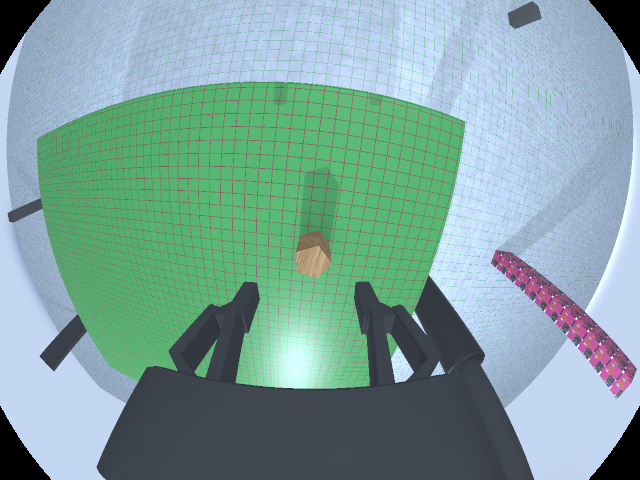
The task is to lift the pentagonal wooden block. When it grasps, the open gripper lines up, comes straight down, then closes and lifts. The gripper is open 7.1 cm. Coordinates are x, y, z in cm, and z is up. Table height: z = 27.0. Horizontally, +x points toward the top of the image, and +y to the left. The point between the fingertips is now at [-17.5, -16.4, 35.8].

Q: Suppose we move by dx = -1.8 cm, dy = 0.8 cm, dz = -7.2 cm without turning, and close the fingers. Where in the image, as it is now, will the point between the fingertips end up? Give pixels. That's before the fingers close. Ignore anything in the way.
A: [302, 264]

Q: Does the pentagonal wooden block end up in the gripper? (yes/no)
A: no

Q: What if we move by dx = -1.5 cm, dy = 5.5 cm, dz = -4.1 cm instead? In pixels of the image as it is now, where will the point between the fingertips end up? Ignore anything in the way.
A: [250, 277]

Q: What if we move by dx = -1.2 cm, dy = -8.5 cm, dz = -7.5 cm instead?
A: [388, 258]

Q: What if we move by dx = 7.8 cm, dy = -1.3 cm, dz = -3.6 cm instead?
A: [323, 175]

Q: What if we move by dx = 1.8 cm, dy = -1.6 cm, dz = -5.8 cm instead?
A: [326, 238]
